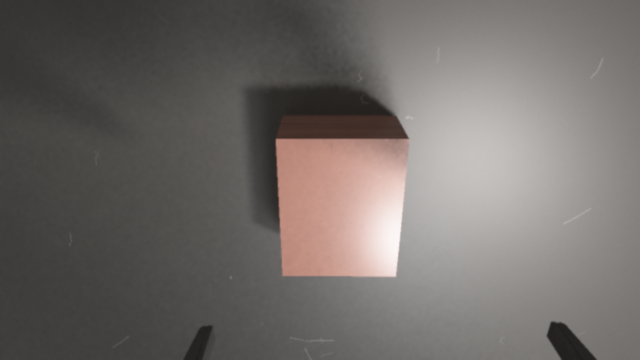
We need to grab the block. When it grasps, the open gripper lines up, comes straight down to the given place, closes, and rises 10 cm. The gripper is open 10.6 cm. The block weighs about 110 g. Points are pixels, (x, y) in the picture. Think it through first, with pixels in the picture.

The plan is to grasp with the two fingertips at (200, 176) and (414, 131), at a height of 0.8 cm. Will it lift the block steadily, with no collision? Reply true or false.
Way in: clear.
The fingers overlap it by 2.5 cm from their tips.
Width at the pads: 5.4 cm
Once gripped, the pads press on it head-on.
Weight: about 110 g
Center of mass: (339, 196), 2.2 cm horizontally from the middle of where it's gripped
The pads can hold that.
Answer: true
